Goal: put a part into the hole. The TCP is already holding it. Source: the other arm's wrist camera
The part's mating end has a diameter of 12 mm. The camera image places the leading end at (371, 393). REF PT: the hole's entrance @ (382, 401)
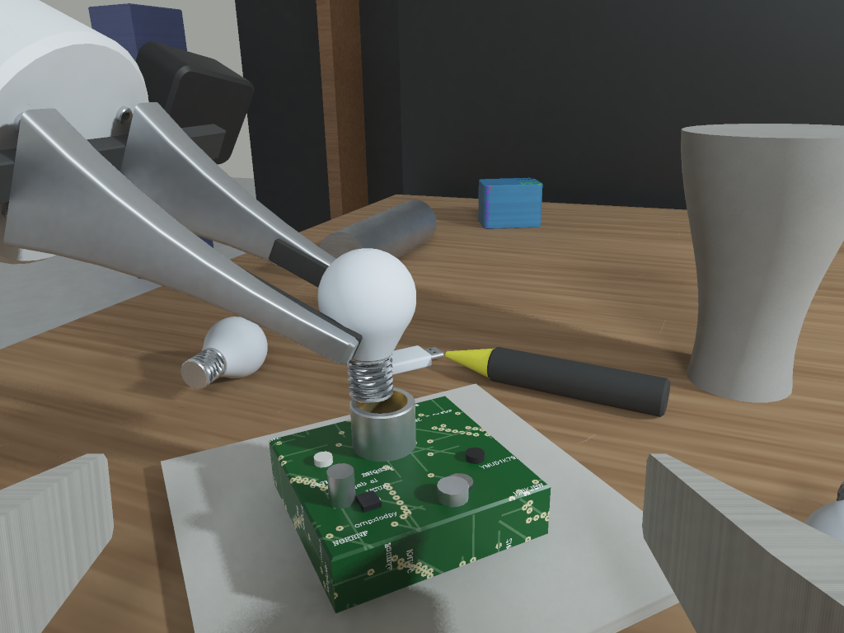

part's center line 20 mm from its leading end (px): (368, 322)
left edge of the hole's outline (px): (357, 402)
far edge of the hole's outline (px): (381, 389)
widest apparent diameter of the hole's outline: 51 px
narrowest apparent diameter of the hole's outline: 24 px
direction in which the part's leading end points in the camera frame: [0.01, 0.94, 0.33]
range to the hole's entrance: 17.0 cm
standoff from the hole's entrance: 1.7 mm
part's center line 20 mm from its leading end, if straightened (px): (367, 323)
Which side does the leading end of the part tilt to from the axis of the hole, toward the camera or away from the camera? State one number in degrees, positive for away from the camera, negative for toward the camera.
-1
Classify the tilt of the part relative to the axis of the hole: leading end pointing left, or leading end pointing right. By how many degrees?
1° left
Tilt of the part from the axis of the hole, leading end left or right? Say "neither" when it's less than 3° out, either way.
neither
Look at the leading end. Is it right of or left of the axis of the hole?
left
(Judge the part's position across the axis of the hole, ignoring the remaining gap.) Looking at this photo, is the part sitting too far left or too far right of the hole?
It's sitting too far left.
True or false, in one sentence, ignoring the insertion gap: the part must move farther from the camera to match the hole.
False, it must not move farther from the camera.
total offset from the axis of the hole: 3.1 mm
